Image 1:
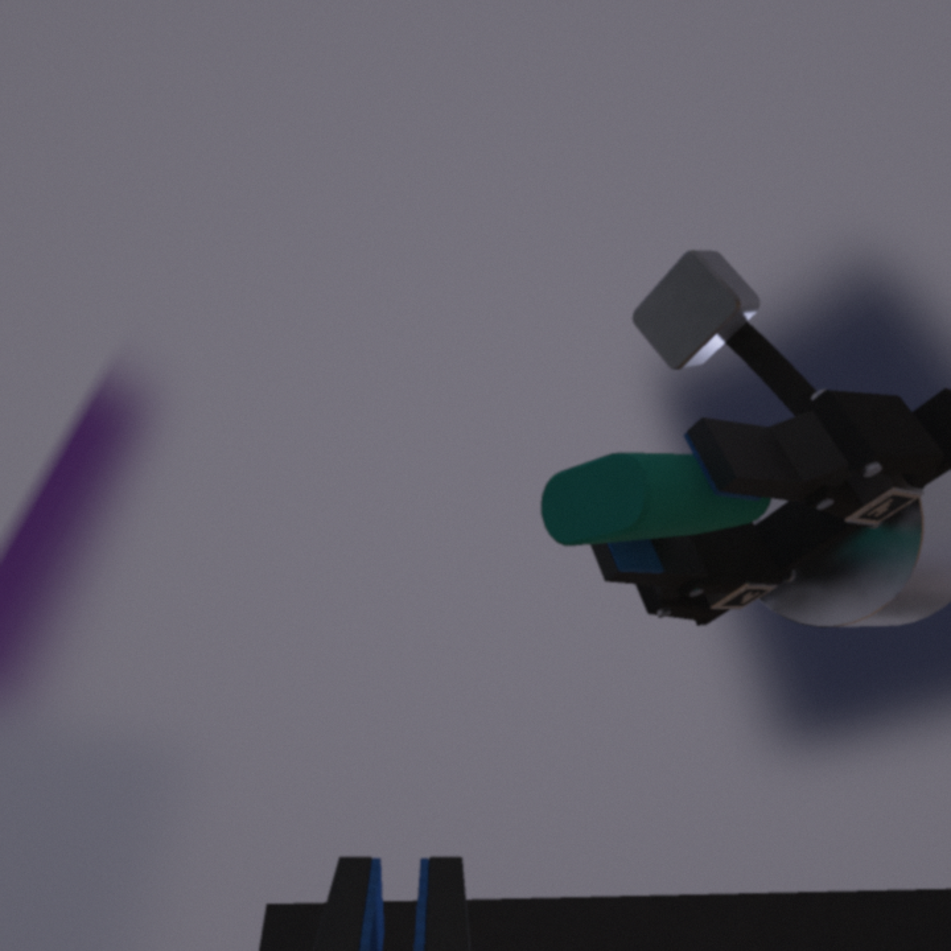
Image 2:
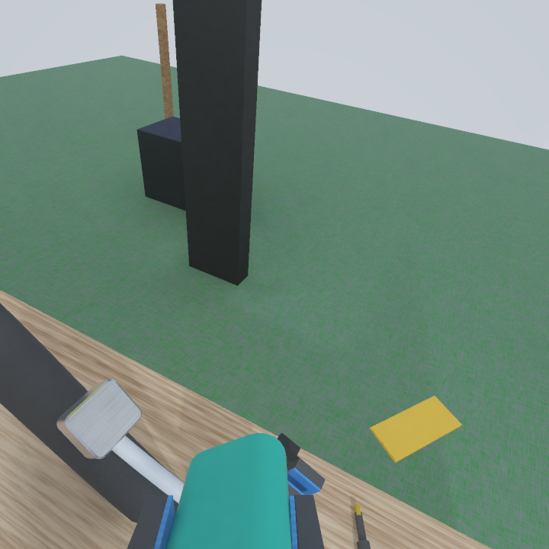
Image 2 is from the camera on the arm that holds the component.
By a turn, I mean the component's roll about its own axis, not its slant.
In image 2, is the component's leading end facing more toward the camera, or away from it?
away
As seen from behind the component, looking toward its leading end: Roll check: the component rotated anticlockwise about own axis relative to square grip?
yes
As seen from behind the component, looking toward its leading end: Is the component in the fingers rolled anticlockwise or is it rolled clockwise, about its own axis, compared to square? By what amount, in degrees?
22° anticlockwise
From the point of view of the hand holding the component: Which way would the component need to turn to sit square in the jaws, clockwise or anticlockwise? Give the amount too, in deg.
22° clockwise
